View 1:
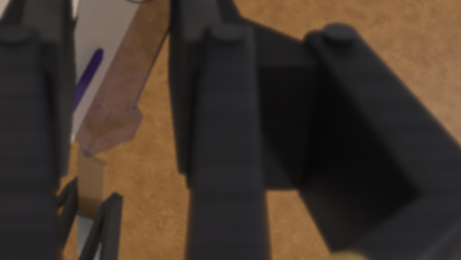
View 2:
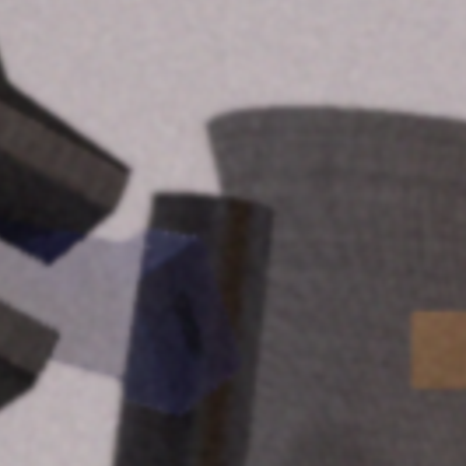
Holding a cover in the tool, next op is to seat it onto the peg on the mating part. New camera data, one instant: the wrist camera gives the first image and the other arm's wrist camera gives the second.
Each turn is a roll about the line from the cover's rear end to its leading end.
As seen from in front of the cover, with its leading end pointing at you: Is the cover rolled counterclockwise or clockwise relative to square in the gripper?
clockwise
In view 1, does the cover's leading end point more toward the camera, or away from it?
away
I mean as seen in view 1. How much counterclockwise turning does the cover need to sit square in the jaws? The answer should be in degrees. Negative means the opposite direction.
-27.3
